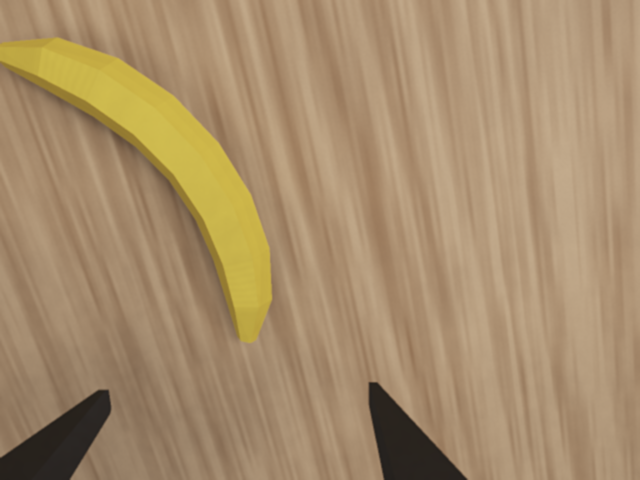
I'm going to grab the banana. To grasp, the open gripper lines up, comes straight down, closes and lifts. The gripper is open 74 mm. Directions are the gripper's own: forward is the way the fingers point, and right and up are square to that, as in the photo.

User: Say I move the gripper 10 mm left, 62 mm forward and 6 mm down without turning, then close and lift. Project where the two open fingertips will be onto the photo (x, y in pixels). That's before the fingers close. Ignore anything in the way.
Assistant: (151, 324) and (326, 320)

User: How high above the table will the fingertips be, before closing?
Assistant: 23 mm

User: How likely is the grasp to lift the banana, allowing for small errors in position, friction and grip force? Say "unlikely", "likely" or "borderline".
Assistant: unlikely
